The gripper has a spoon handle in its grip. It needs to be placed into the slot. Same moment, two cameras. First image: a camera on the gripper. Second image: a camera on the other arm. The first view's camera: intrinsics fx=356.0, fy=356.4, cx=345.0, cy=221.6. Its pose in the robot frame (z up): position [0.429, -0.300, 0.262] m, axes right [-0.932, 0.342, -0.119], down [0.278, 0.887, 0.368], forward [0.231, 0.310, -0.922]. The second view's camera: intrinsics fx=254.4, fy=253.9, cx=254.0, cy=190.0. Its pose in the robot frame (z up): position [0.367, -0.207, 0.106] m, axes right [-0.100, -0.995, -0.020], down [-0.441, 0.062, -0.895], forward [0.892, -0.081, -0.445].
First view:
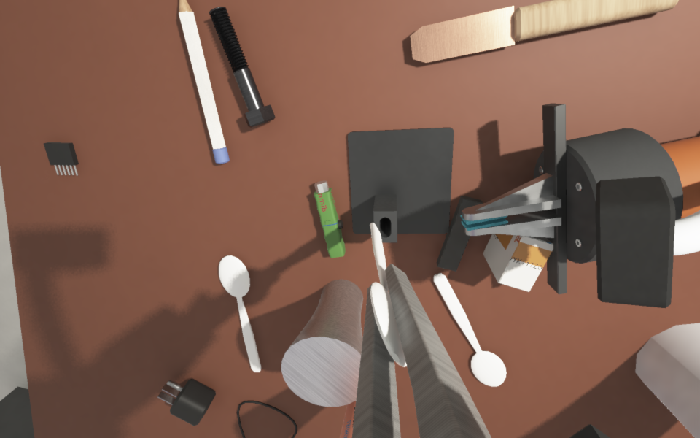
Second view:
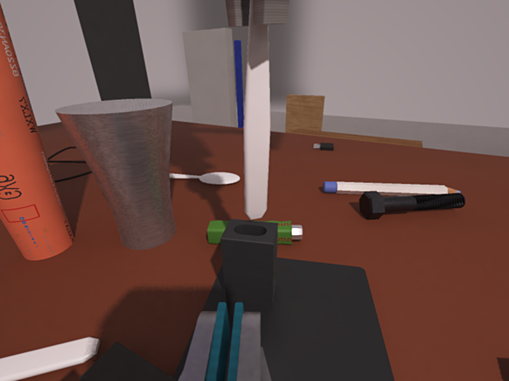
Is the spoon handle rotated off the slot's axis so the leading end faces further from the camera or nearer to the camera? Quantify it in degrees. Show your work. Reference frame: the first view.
If it were straight, the spoon handle would be seen about 23° from end-on
It's seen about 20° from end-on
Its back end leans 23 - 20 = 3° nearer to the camera, so its leading end points further from the camera
Answer: Further, 3°

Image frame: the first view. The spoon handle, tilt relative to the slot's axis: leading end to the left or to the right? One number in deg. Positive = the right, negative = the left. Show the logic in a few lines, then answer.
Leading end at (374, 227)
50 mm back along its center line: (379, 258)
If it were straight, that would be at (370, 262)
The difference has a component of 8.6 px to the right
At about 1.87 px/mm, that's 8.6 / 1.87 = 4.6 mm
Its back end leans asin(4.6 / 50) = 5° that way, so its leading end points to the left
Answer: -5

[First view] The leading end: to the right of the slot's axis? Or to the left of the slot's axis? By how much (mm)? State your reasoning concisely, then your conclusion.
Leading end at (374, 227), slot at (385, 227)
Gap along the axis ≈ 2.5 mm
Pushed straight in, it lands at (375, 226)
Its miss has a component of 10.3 px to the left
Scale that way ≈ 1.49 px/mm
Offset = 10.3 / 1.49 = 6.9 mm
Answer: Left, 6.9 mm

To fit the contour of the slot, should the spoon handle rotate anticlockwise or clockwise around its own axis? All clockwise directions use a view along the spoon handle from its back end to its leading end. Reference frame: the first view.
Clockwise

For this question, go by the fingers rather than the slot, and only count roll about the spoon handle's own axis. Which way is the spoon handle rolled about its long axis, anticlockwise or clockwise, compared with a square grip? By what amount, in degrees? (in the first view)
Clockwise, 22°
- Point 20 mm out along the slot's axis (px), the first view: (384, 239)
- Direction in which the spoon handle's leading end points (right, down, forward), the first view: [0.03, -0.32, 0.95]
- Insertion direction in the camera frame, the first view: [0.12, -0.37, 0.92]
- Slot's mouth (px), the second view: (250, 229)
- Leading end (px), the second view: (255, 217)
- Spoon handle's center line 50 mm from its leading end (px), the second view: (257, 107)
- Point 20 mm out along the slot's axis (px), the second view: (248, 189)
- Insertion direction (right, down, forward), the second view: [0.02, 0.90, 0.44]
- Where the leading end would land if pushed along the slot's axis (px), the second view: (255, 221)

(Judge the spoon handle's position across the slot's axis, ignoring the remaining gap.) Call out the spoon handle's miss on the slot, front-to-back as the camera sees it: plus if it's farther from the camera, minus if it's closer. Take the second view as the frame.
+6.4 mm

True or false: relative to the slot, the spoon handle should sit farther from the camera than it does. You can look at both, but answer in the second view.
False
